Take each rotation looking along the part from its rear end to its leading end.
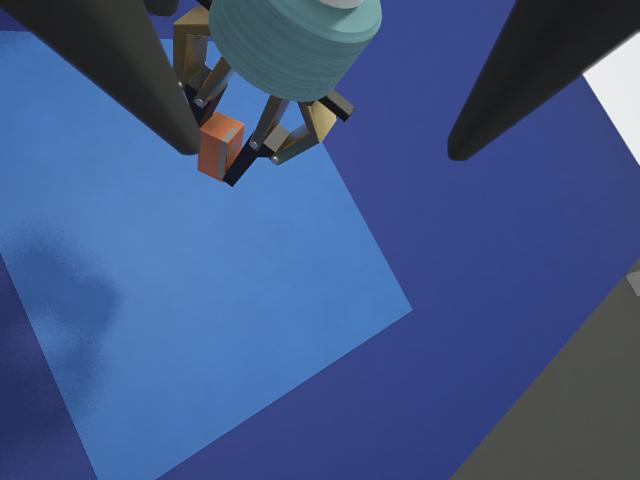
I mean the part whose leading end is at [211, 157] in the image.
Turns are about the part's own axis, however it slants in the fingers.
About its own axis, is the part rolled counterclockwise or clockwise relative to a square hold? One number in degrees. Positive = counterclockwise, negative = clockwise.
-18.5

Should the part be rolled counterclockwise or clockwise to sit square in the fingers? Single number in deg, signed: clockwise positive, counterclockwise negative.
-18.5
